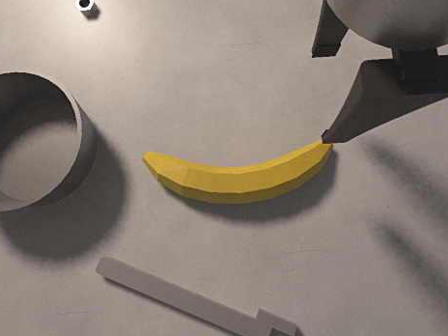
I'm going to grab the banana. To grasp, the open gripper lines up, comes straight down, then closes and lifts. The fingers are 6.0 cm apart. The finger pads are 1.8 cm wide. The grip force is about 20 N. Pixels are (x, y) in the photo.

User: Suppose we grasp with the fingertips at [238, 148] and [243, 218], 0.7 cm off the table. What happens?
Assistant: It's held firmly, and lifts cleanly.
